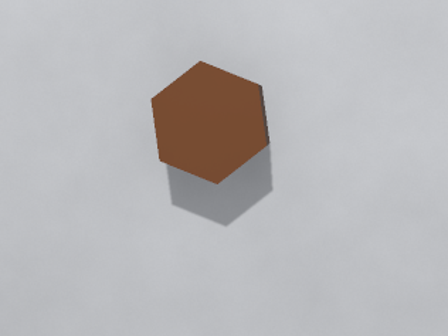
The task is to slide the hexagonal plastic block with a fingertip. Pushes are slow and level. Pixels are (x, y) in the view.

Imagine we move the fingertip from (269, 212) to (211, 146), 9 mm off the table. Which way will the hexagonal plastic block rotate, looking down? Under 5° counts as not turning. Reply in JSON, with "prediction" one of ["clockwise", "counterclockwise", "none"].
{"prediction": "clockwise"}
